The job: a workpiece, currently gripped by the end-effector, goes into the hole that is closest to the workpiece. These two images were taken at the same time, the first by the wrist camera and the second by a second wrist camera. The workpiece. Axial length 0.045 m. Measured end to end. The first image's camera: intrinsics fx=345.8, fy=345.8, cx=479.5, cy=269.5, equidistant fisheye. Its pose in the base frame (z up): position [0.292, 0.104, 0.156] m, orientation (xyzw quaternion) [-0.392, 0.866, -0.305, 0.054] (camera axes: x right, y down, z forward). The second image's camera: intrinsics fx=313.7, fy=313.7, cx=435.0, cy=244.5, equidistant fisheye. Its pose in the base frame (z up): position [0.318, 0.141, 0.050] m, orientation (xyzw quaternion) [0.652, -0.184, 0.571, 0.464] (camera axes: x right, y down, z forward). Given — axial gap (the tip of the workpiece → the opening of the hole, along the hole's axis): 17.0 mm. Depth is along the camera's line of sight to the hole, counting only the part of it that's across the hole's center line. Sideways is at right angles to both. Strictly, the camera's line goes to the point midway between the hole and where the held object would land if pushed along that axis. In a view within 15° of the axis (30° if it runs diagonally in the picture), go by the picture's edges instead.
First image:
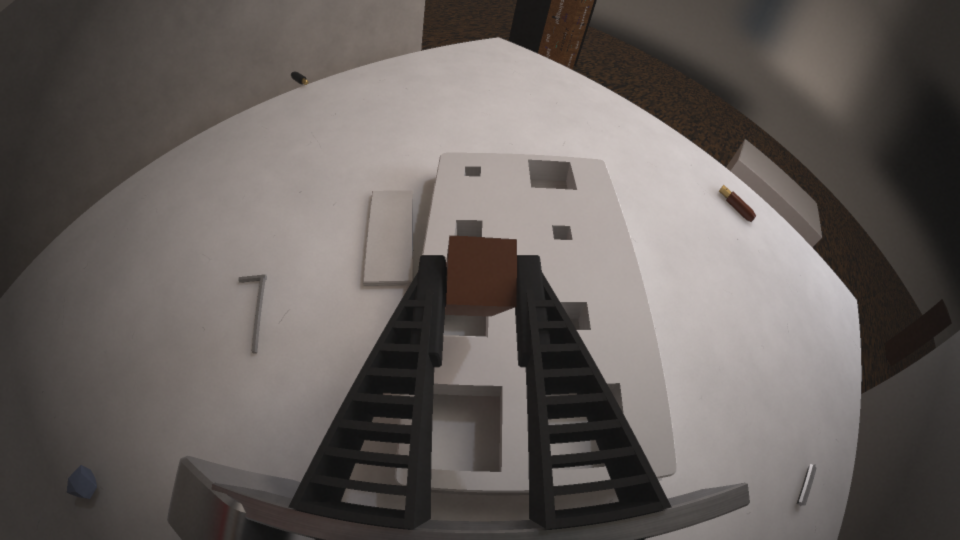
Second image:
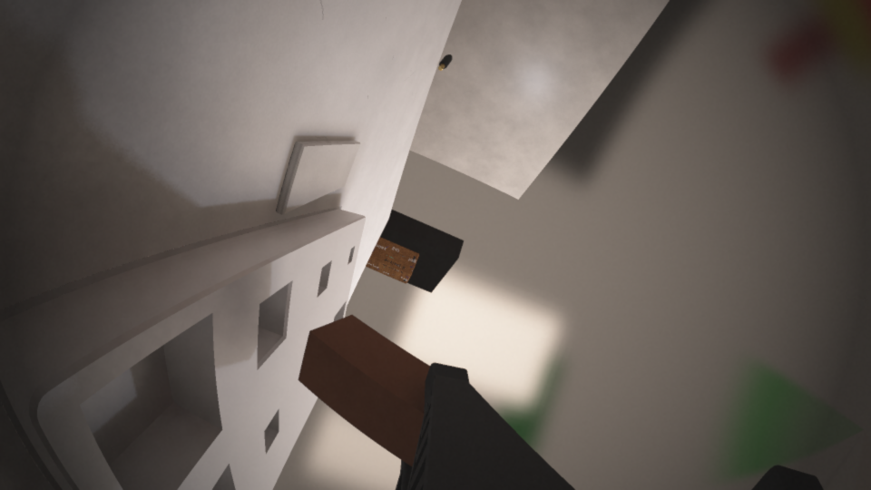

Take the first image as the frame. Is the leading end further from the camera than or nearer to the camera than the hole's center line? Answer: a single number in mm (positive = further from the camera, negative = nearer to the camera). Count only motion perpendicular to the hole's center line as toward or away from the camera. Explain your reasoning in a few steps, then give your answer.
The first image: leading end at [468, 292], hole at [463, 314]
The second image: leading end at [325, 346], hole at [274, 323]
Let g be the gap along the axis, d the offset away from the first image's camera, and s the offset to the right in the first image
s ≈ 2.8 mm
In the first image it looks 8.6 mm out along the axis: 0.47 g + 0.88 d - 0.02 s = 8.6
In the second image it looks 16.7 mm out along the axis: 0.93 g + 0.28 d + 0.22 s = 16.7
Solving: g = 17.1 mm, d = 0.7 mm
Answer: 0.7
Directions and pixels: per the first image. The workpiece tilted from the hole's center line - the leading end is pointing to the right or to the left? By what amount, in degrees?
5° left
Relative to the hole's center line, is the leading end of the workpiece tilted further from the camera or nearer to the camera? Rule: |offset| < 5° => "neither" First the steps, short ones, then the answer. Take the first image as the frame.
Leading end at [468, 292]
30 mm back along its center line: [476, 279]
If it were straight, that would be at [465, 243]
The difference has a component of 31.4 px nearer to the camera
At about 2.49 px/mm, that's 31.4 / 2.49 = 12.6 mm
Its tail end leans asin(12.6 / 30) = 25° that way, so its leading end points further from the camera
Answer: Further
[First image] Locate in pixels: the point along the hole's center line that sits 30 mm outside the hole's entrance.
[459, 275]
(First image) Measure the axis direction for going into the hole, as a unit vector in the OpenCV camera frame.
[0.00, 0.58, 0.81]
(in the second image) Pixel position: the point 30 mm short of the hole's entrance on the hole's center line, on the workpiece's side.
[367, 353]
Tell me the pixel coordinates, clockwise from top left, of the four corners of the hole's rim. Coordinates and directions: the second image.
[261, 305], [291, 283], [285, 336], [258, 366]
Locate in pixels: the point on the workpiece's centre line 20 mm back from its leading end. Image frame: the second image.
[376, 385]
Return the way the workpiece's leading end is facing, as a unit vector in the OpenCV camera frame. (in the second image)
[-0.84, -0.43, 0.33]
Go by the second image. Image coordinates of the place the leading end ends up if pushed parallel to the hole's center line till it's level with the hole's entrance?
[275, 329]
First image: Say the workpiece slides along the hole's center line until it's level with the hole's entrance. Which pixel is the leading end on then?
[469, 312]
